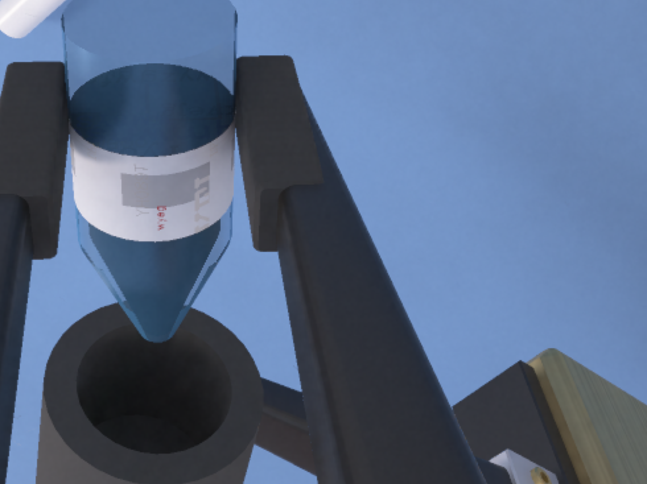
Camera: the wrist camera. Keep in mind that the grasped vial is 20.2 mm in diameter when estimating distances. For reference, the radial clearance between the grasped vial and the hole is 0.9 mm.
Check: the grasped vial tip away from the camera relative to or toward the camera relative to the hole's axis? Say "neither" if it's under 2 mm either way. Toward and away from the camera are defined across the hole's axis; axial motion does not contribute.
Away
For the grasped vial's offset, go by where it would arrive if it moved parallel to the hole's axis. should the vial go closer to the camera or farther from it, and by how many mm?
closer to the camera, 3.6 mm
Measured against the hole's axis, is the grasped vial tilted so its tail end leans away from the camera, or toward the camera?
Away
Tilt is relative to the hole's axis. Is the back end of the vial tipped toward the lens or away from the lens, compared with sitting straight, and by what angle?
Away from the lens, 3°
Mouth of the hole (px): [154, 383]
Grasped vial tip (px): [157, 328]
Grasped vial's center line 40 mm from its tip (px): [151, 86]
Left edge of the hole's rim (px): [77, 370]
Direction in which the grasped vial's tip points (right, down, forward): [0.00, 0.86, 0.51]
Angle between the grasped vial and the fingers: 90°
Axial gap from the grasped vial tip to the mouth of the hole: 7.2 mm
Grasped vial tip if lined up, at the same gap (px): [160, 350]
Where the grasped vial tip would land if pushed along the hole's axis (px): [151, 362]
